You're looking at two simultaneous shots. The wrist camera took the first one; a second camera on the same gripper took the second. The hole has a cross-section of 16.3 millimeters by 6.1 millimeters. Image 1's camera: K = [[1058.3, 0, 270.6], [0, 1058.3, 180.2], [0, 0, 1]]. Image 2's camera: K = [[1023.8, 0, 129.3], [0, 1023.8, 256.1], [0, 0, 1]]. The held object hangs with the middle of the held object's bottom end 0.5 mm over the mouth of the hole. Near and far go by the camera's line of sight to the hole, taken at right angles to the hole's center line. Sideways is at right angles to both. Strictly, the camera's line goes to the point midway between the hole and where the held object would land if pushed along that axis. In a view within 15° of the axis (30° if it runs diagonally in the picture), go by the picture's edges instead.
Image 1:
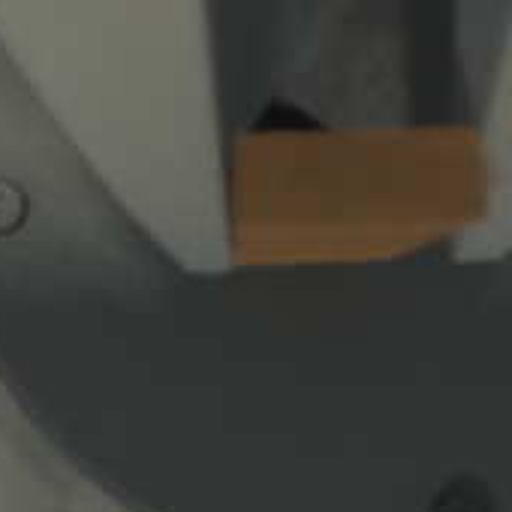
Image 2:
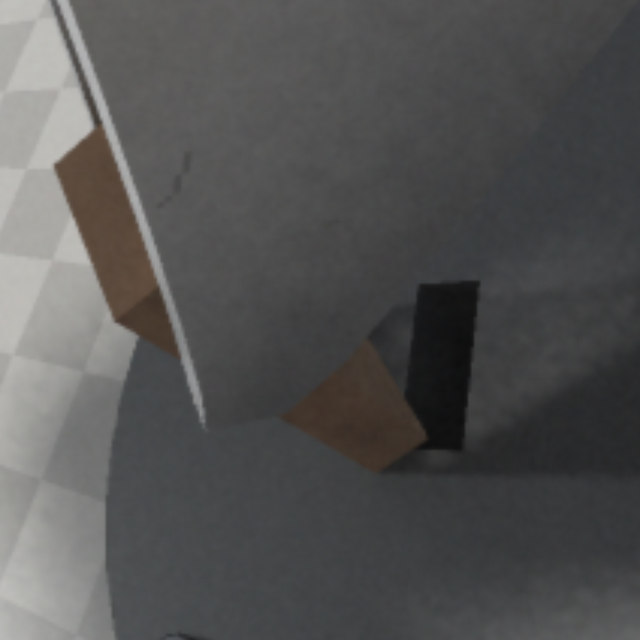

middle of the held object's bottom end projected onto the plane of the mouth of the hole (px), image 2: x=364, y=388
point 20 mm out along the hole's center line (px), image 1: x=343, y=122
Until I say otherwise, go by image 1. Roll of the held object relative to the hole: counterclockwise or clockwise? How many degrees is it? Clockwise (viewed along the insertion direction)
counterclockwise, 36°
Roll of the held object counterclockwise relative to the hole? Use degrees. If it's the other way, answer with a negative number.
36
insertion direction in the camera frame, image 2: [0.62, 0.43, 0.66]
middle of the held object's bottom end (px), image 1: x=306, y=232
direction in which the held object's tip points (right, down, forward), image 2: [0.60, 0.40, 0.69]
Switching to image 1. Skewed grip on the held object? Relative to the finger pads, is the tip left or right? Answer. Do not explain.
left
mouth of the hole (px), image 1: x=326, y=160
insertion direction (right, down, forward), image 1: [-0.02, 0.14, 0.99]
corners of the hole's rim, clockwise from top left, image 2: x=418, y=284, x=479, y=280, x=462, y=451, x=397, y=448
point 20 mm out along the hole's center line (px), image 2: x=333, y=272
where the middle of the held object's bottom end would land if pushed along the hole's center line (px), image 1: x=306, y=233
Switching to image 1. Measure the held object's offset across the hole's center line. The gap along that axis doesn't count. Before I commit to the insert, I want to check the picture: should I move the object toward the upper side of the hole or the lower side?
Move it toward the upper side in the picture.
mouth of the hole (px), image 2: x=439, y=363
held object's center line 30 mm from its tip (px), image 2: x=181, y=260
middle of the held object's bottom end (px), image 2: x=361, y=386
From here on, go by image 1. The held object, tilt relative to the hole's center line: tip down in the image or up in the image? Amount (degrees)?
0°
